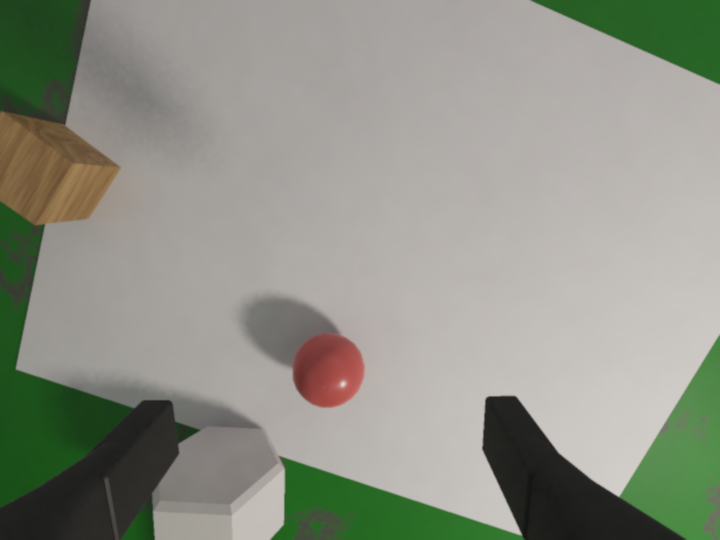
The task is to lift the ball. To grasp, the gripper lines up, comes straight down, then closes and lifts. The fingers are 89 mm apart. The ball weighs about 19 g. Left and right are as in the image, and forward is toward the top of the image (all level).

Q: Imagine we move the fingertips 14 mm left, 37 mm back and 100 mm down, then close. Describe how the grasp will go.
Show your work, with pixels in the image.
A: Open fingertips: [242, 376] and [399, 374]
Their height above the table: 11 mm
Way in: clear.
The fingers overlap it by 28 mm from their tips.
Width at the pads: 39 mm
Once gripped, the pads press on it head-on.
Weight: about 19 g
Center of mass: [328, 369], 8 mm horizontally from the middle of where it's gripped
The pads can hold that.
Answer: It's held firmly, and lifts cleanly.
